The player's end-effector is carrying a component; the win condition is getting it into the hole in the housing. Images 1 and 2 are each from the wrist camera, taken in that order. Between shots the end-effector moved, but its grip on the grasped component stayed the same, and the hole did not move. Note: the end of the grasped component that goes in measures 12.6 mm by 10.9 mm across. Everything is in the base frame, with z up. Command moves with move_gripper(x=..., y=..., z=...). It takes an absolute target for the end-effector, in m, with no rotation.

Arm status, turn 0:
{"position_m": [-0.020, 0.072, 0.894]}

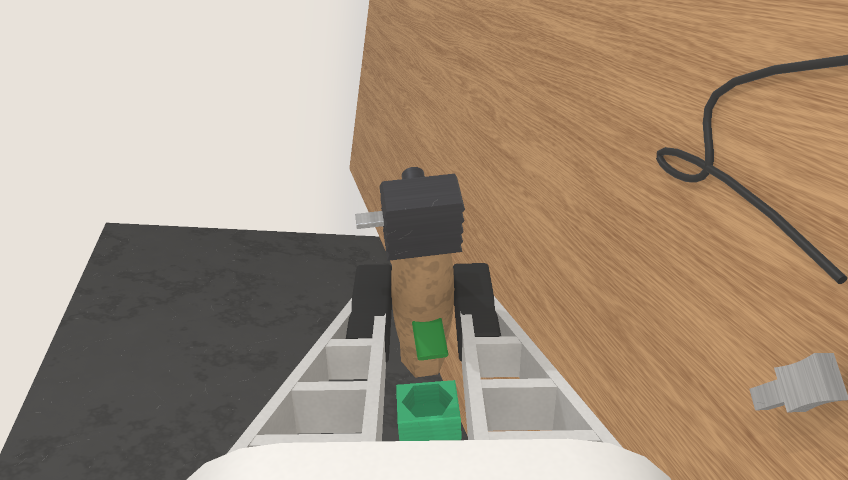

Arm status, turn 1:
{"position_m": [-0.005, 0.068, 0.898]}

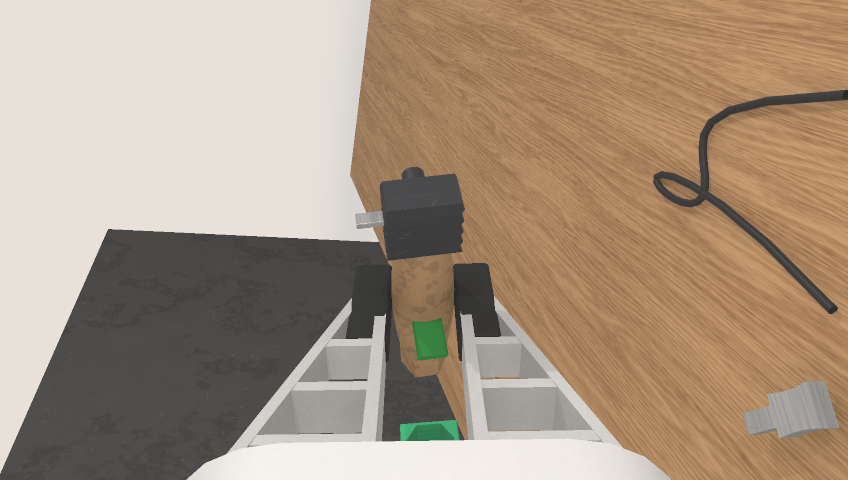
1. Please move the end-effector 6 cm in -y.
move_gripper(x=-0.005, y=0.008, z=0.898)
